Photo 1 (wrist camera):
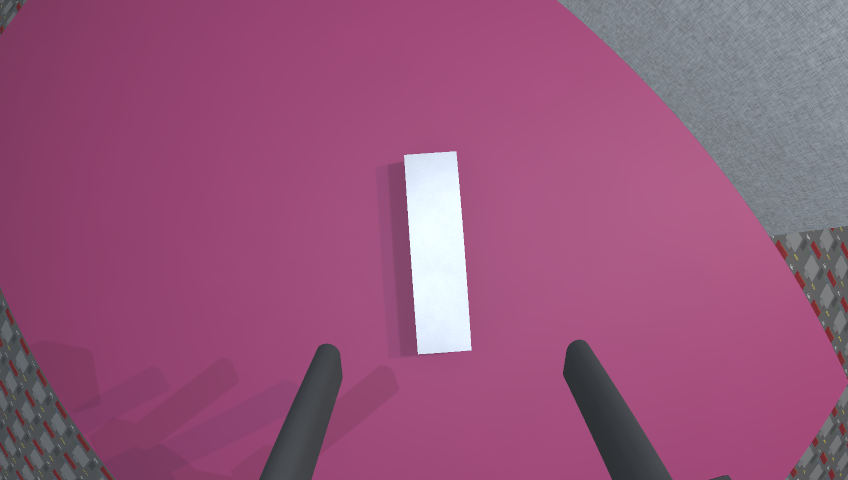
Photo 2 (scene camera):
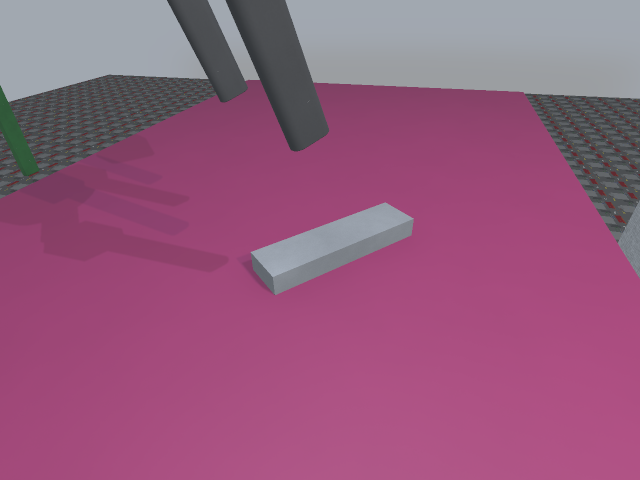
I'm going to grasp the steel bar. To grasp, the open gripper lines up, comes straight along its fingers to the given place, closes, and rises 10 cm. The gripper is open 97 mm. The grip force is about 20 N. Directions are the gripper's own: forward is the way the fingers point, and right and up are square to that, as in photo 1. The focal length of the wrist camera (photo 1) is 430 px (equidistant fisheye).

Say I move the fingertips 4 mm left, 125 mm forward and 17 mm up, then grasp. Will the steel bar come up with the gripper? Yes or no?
Yes

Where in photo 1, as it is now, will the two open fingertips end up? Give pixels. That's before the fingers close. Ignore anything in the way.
(368, 244) and (509, 243)

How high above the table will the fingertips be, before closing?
11 mm
